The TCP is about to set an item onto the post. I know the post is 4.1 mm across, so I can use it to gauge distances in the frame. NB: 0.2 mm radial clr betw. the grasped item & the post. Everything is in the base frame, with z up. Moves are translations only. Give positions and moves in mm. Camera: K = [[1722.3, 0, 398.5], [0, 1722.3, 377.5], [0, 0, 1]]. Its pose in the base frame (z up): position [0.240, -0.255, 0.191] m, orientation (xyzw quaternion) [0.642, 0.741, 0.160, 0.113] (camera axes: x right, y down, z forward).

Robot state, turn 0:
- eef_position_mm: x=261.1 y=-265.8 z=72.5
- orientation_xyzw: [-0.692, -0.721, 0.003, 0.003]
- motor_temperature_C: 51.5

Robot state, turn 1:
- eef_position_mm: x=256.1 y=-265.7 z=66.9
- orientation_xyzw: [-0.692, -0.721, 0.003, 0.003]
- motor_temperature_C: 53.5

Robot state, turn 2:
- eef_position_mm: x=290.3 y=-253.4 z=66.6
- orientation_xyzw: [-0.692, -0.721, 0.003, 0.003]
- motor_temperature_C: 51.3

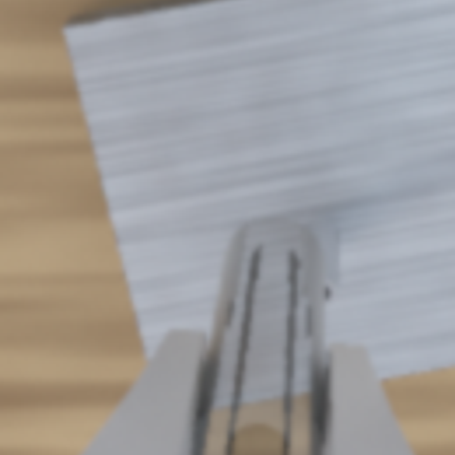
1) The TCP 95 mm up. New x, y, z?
x=290.3 y=-253.4 z=161.6
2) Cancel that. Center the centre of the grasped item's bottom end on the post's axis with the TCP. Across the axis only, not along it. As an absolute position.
x=293.4 y=-248.8 z=66.6
